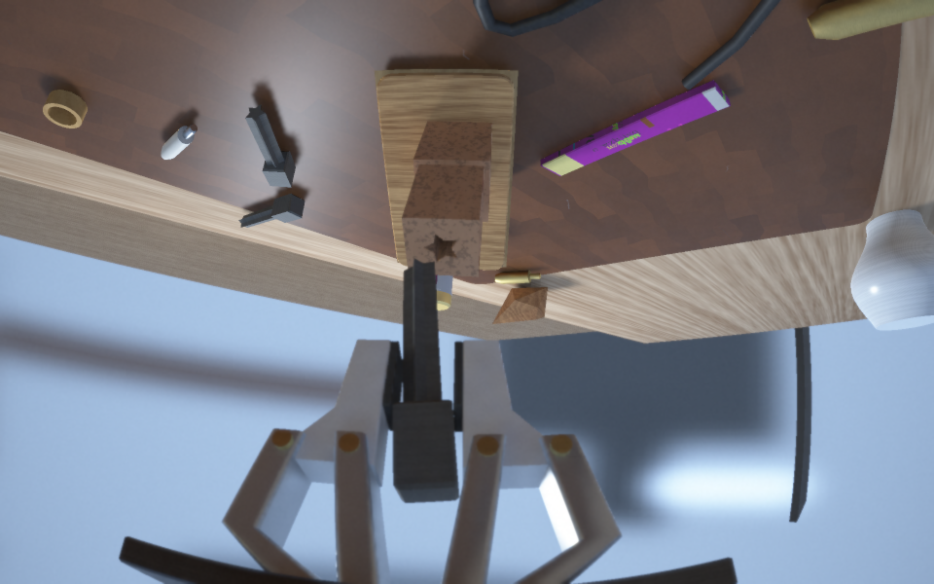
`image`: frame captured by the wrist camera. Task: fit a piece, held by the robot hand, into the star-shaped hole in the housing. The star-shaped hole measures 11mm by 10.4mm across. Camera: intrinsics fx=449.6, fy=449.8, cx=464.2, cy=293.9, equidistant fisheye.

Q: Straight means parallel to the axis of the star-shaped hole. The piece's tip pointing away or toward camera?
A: toward
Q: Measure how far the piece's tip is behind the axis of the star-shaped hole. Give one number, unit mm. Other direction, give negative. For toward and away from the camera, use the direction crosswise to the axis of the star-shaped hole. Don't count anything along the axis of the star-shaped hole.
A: 4.5
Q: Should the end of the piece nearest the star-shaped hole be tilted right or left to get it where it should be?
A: right
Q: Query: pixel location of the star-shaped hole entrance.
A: [441, 248]
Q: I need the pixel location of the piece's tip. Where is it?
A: [421, 269]
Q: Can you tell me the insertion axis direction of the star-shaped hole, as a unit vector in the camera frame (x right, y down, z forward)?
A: [0.07, -0.70, 0.71]
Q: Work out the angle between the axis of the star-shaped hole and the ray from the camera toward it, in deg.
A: 40
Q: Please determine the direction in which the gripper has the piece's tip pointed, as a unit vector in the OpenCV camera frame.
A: [-0.08, -0.76, 0.65]
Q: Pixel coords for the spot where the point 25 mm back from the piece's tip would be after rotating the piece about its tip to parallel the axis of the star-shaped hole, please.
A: [407, 331]
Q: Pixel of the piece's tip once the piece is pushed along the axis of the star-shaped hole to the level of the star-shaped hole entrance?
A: [424, 256]
